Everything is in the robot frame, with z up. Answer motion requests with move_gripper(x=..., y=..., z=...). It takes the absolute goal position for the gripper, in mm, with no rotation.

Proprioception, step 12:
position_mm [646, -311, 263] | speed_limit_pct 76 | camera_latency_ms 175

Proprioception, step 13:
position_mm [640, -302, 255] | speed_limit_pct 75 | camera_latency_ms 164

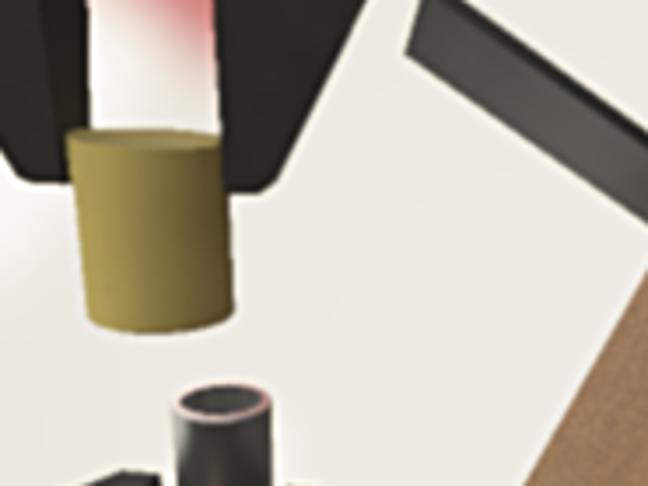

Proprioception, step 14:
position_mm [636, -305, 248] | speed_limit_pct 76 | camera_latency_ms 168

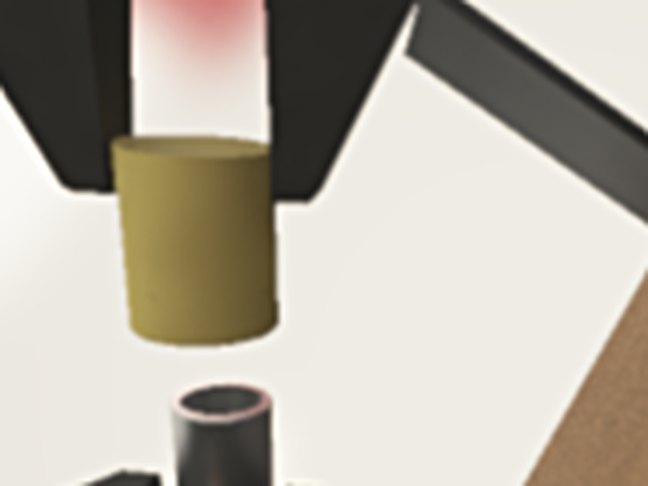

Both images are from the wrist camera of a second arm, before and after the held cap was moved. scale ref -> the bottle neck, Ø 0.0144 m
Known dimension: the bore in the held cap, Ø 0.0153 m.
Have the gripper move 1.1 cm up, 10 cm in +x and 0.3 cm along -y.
move_gripper(x=736, y=-308, z=259)
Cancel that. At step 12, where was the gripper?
[646, -311, 263]
